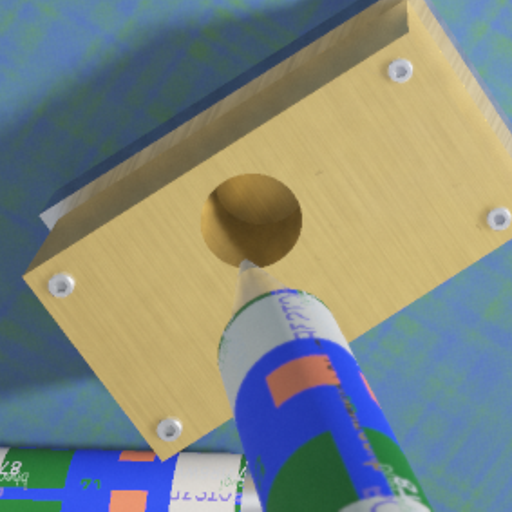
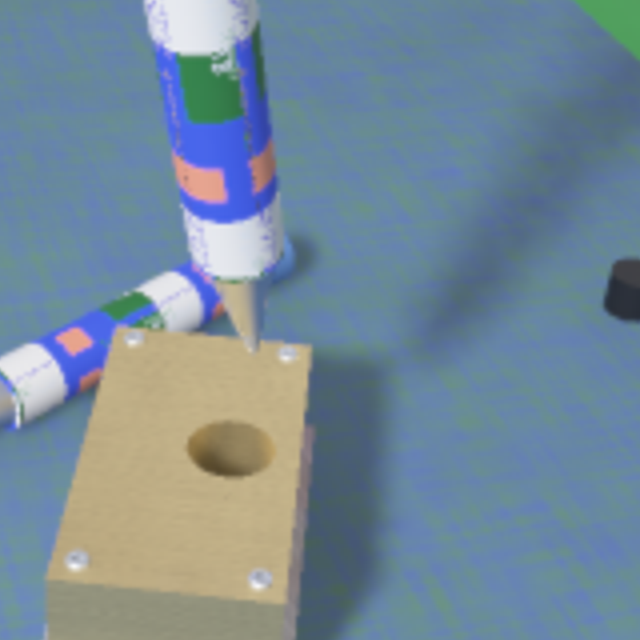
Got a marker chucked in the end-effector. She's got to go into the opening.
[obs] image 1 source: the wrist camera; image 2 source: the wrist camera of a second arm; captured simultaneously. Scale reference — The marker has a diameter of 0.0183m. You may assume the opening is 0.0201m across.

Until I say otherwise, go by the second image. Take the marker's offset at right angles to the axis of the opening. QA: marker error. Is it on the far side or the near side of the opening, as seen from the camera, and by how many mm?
Near side, 5 mm

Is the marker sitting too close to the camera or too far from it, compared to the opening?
Too close

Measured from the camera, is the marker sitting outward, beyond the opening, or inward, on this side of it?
Inward

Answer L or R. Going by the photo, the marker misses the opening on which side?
R

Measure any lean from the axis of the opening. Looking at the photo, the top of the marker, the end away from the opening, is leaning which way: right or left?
left

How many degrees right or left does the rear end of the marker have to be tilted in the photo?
9° right.

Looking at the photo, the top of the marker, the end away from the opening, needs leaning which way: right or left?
right

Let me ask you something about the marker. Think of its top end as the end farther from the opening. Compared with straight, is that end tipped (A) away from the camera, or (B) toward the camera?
B

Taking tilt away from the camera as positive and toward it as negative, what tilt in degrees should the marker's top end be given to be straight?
+13°
